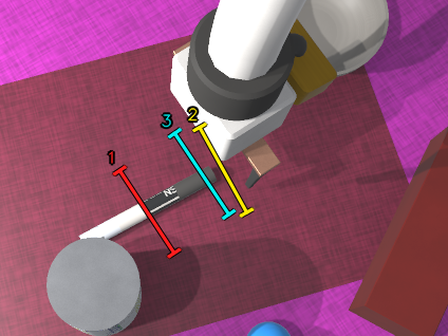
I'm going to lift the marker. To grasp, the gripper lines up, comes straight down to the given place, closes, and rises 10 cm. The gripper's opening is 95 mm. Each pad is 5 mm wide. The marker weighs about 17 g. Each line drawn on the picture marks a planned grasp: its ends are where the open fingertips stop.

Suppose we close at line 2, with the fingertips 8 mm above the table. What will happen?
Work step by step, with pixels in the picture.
Open fingertips: (199, 127) and (246, 212)
Way in: clear.
Between the pads: nothing. They close 8 mm to the side of it.
Answer: The fingers miss it, and close on air.
